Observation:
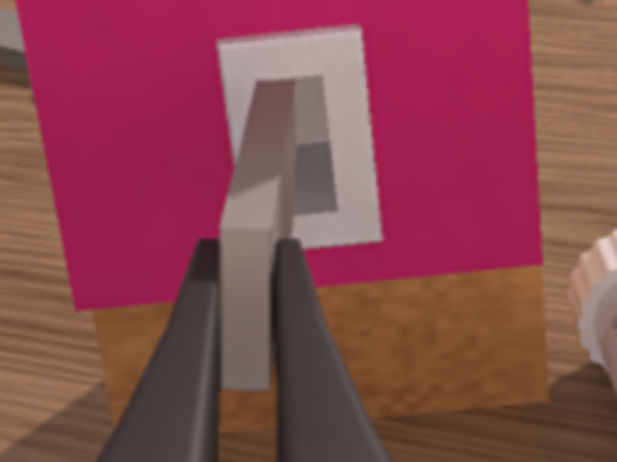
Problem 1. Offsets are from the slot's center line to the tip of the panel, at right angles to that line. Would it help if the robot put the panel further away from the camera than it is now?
Yes
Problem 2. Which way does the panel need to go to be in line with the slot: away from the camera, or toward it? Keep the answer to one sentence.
It needs to go away from the camera.
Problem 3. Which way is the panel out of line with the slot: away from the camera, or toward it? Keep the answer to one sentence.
It is out of line toward the camera.
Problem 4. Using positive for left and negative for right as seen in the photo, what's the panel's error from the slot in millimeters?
+3 mm
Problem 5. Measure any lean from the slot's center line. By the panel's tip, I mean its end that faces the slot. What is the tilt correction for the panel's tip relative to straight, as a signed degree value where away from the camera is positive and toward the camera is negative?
-8°
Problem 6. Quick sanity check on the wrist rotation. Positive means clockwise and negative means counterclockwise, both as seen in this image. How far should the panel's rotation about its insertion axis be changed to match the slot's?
-7°
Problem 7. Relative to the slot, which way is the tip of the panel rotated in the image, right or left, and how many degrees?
Right, 3 degrees
